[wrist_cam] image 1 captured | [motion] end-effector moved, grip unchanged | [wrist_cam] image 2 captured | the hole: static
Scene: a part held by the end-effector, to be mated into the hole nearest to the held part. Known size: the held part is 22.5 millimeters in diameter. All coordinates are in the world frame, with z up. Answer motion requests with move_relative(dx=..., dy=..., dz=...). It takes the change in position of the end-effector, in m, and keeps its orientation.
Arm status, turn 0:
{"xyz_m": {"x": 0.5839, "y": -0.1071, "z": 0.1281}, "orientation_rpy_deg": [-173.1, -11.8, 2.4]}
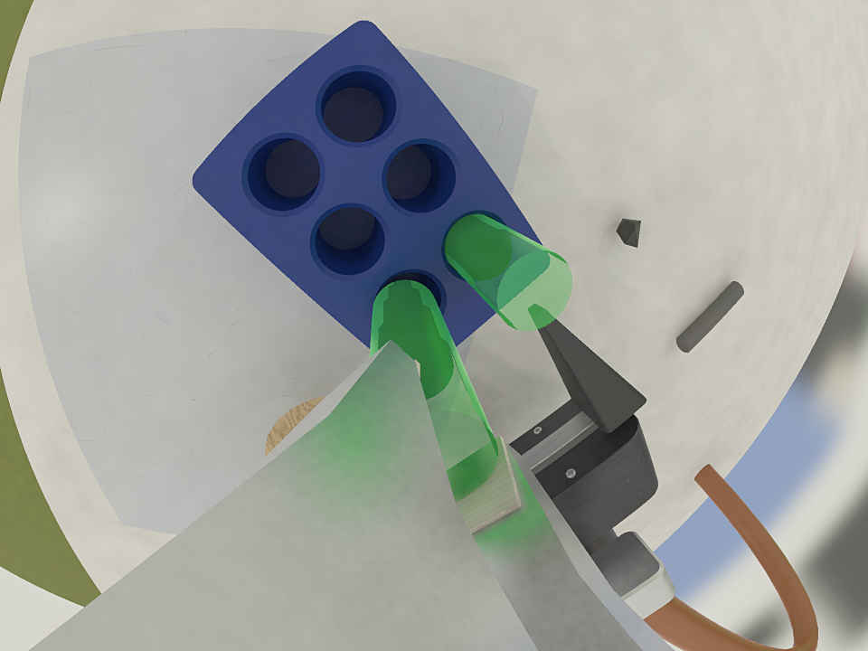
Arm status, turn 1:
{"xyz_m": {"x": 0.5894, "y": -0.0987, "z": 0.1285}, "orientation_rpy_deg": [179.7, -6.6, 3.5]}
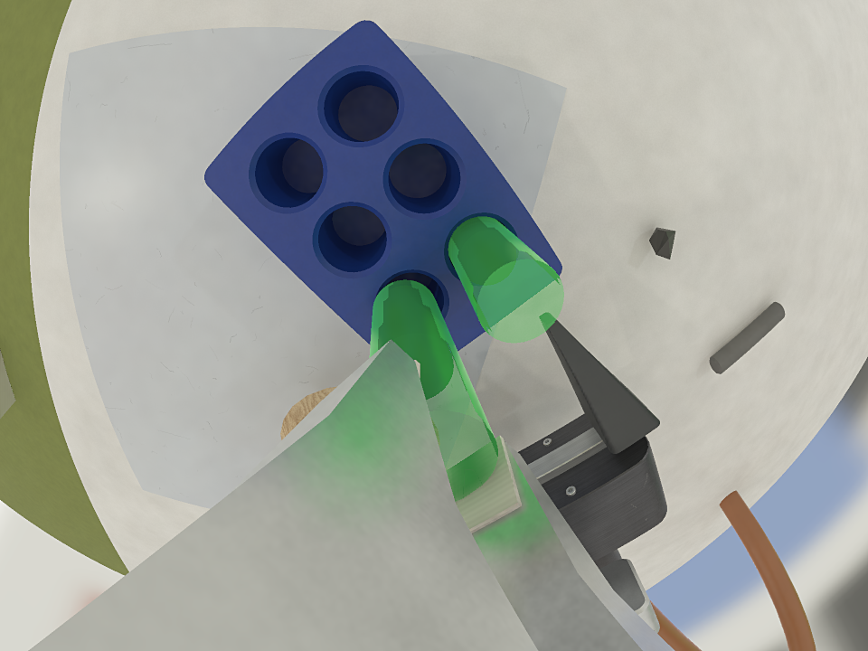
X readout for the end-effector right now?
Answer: 0.5894
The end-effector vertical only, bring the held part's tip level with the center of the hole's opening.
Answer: move_relative(dx=0.0000, dy=0.0000, dz=-0.0026)
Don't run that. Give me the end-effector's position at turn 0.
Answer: {"x": 0.5839, "y": -0.1071, "z": 0.1281}
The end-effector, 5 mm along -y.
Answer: move_relative(dx=0.0000, dy=-0.0050, dz=0.0000)
